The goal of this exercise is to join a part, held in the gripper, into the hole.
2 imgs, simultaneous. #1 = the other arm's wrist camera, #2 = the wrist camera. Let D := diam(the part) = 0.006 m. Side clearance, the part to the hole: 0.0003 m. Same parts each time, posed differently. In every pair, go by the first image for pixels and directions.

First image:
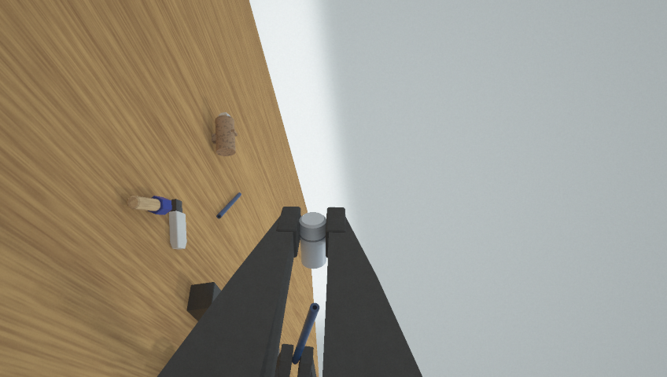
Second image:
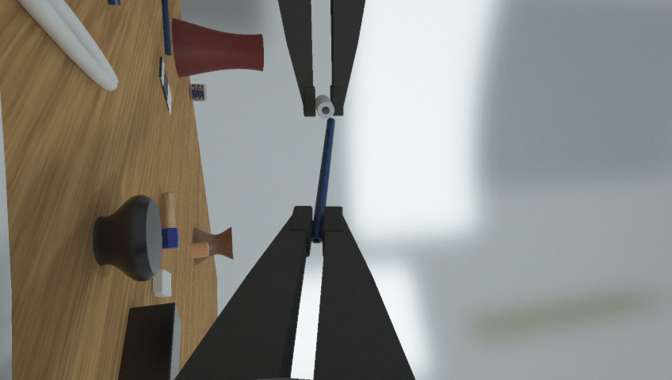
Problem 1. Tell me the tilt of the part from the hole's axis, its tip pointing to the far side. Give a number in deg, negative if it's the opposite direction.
-19
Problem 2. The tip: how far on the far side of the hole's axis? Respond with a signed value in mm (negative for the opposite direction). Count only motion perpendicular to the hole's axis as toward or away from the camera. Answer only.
-1.2
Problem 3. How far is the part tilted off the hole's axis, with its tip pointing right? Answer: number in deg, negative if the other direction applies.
9
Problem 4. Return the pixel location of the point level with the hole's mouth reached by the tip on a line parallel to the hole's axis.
[313, 262]

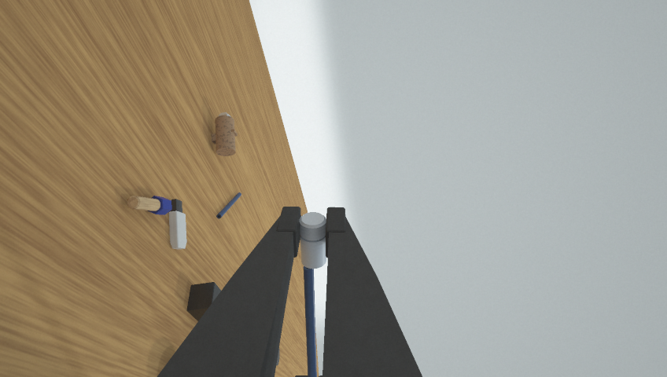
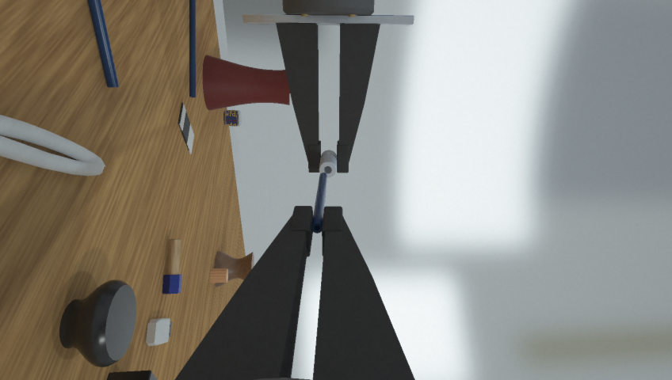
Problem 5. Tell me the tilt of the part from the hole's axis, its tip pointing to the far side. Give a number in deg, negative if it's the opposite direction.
10
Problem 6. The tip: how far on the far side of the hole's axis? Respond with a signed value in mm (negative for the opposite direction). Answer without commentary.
2.6
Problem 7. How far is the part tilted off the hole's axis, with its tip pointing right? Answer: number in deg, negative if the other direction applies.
0
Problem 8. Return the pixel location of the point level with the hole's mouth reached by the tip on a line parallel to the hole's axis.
[308, 257]

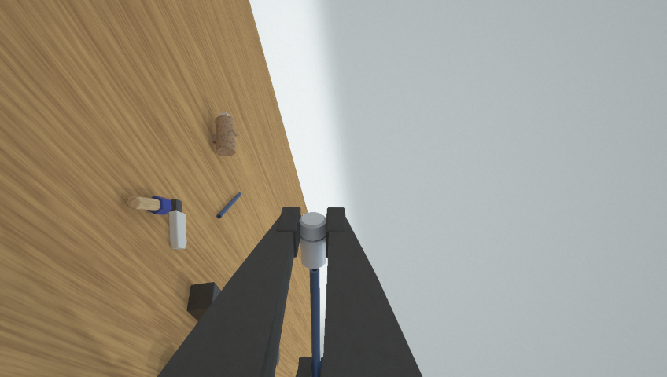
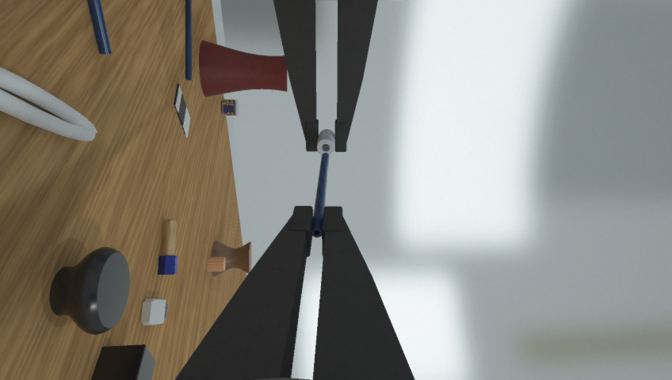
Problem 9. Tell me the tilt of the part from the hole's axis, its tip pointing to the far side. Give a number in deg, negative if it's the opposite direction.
0
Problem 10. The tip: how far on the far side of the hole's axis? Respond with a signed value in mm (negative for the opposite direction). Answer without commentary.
3.4
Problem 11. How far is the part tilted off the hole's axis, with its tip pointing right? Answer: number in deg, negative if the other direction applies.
0
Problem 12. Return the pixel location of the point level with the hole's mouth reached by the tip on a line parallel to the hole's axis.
[314, 256]
